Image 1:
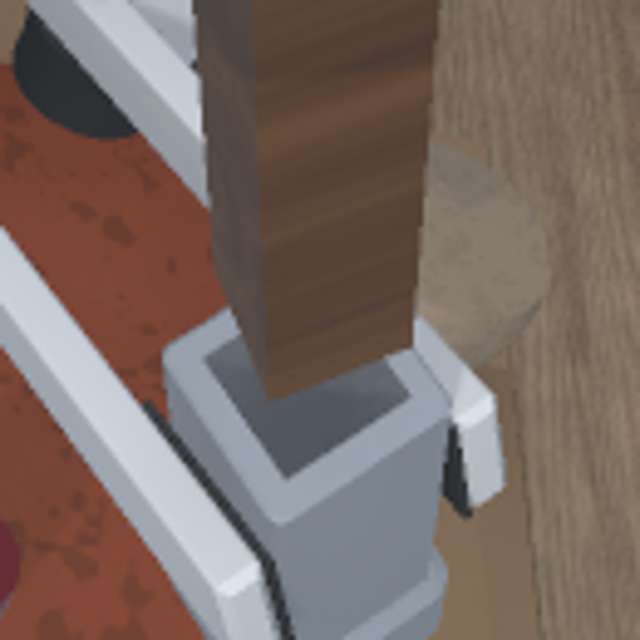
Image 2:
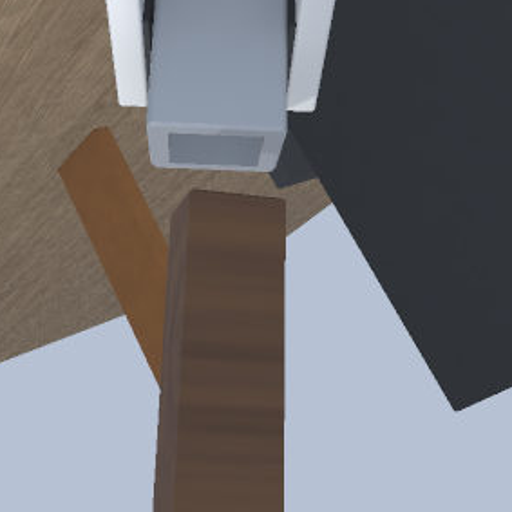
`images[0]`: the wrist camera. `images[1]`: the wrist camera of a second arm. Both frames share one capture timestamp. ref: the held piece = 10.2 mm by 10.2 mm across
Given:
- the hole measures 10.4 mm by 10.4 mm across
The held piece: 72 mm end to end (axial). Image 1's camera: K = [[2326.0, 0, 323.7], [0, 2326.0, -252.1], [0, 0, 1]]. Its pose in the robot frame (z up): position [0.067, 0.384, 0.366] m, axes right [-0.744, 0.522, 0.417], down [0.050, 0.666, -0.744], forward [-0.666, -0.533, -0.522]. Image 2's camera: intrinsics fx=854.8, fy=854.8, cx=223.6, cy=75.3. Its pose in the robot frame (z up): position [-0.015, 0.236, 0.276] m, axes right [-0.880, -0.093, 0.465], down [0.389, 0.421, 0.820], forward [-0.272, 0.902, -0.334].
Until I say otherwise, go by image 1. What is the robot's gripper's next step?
Twist the held piece 12.1 degrees counterclockwise, as seen from its tail end. Shift the held piece 2.0 mm closer to the camera. Then guide it straight in.
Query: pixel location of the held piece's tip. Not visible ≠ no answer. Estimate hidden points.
(312, 309)
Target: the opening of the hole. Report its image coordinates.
(306, 377)
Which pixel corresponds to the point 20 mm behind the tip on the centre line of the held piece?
(311, 171)
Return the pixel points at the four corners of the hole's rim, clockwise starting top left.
(201, 358), (326, 279), (412, 396), (285, 481)
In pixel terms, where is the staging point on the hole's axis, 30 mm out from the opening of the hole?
(308, 175)
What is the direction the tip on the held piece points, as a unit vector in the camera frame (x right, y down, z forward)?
[0.00, 0.61, 0.79]
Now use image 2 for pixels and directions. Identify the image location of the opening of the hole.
(214, 150)
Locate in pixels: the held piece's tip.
(226, 205)
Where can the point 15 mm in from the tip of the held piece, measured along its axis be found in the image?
(221, 349)
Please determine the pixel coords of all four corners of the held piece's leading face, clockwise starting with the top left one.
(190, 187), (285, 197), (257, 220), (170, 212)
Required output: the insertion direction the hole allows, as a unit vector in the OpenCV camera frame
[0.03, -0.91, 0.40]
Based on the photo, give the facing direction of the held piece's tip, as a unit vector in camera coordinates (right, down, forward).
[0.03, -0.91, 0.41]
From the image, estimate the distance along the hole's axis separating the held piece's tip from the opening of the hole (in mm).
6.7
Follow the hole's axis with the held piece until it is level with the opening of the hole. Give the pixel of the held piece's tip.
(227, 147)
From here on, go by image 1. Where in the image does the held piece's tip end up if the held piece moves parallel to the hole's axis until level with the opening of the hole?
(311, 349)
